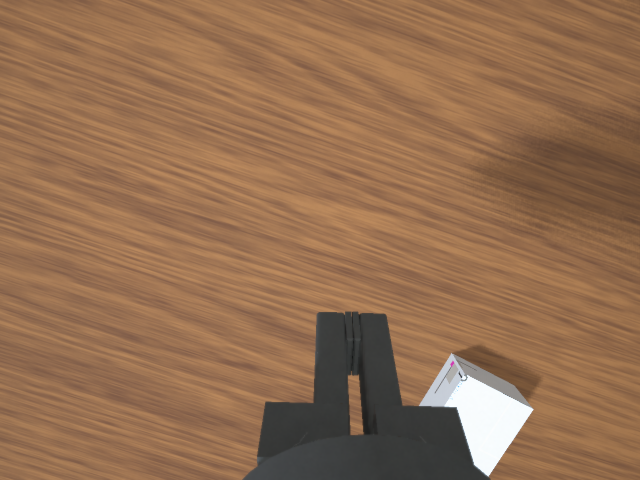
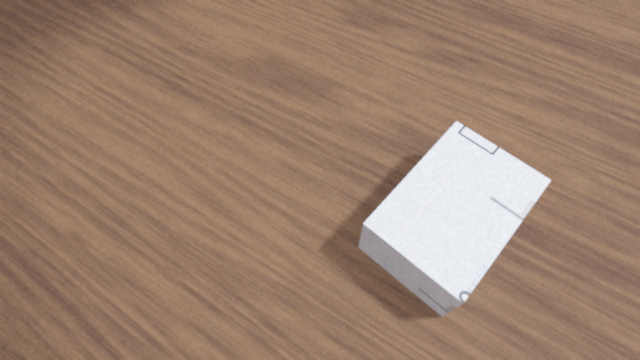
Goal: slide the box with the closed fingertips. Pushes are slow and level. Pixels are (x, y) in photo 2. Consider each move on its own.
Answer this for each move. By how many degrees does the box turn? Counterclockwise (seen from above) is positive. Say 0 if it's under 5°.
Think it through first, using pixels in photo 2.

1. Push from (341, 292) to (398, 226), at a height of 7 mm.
Center of mass: (449, 215)
Looking along the push, its line passes 16 mm left of the center of mass.
Pushing on the left turns it clockwise.
Answer: -21

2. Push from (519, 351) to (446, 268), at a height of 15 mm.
Center of mass: (449, 215)
Looking along the push, its line passes 19 mm left of the center of mass.
Pushing on the left turns it clockwise.
Answer: -25

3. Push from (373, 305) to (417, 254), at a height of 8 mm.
Center of mass: (449, 215)
The line of the push goes through the center of mass.
That leaves almost no lever to turn it.
Answer: 0

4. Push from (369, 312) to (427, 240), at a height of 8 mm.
Center of mass: (449, 215)
Looking along the push, its line passes 1 mm left of the center of mass.
That leaves almost no lever to turn it.
Answer: 0

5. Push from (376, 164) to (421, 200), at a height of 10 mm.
Center of mass: (449, 215)
The line of the push goes through the center of mass.
That leaves almost no lever to turn it.
Answer: 0
